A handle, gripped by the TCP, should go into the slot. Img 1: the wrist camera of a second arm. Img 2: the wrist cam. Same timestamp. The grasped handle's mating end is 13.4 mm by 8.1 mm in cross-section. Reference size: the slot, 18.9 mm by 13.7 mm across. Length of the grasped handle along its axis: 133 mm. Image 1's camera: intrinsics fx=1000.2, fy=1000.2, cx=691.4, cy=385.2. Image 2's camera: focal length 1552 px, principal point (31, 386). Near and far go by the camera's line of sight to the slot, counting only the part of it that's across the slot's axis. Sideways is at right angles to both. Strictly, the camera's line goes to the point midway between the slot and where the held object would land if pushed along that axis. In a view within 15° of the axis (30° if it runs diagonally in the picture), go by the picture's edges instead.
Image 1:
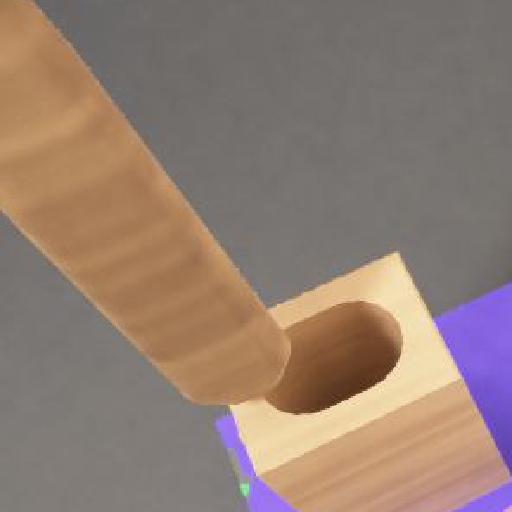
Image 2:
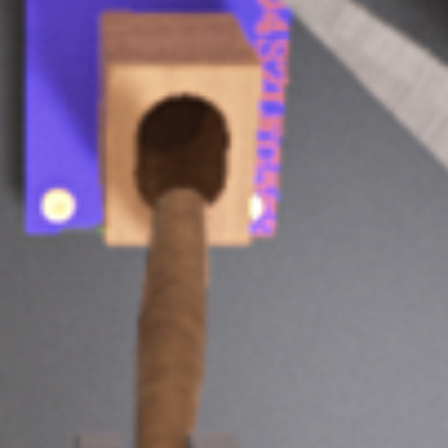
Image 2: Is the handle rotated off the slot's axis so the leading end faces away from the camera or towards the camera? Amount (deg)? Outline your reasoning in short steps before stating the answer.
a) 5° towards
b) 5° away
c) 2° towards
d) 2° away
Leading end at (181, 223)
50 mm back along its center line: (169, 360)
If it were straight, that would be at (214, 361)
The difference has a component of 11.2 px towards the camera
At about 7.72 px/mm, that's 11.2 / 7.72 = 1.5 mm
Its tail end leans asin(1.5 / 50) = 2° that way, so its leading end points away from the camera
Answer: d

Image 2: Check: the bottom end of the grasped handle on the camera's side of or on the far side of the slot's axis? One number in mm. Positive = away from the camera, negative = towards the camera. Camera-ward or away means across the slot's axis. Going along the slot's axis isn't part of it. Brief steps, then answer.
Image 2: leading end at (181, 223), slot at (181, 156)
Image 1: leading end at (251, 381), slot at (329, 356)
Let g be the gap along the axis, d the offset away from image 2's camera, and s the offset to the right in image 2
s ≈ -2.5 mm
In image 2 it looks 9.4 mm out along the axis: 0.29 g + 0.96 d + 0.02 s = 9.4
In image 1 it looks 2.6 mm out along the axis: 0.56 g - 0.1 d - 0.82 s = 2.6
Solving: g = 2.6 mm, d = 9.1 mm
Answer: +9.1

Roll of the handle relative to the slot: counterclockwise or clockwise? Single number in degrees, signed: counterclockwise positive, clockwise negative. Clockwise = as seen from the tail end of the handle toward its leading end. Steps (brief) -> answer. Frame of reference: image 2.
Across its leading end, its midline runs from (164, 223) to (197, 224)
Matched to the slot, that would run from (164, 223) to (197, 224)
So it's rolled about 0°
Answer: 0

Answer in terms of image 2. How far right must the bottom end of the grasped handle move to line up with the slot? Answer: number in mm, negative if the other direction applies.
+2.5
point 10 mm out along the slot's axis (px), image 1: (301, 317)
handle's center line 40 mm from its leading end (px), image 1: (52, 149)
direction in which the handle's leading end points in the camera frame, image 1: [0.06, 0.51, 0.86]
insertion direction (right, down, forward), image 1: [0.01, 0.43, 0.90]
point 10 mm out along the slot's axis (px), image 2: (187, 177)
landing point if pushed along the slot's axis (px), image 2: (179, 218)
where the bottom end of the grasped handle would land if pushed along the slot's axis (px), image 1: (259, 390)
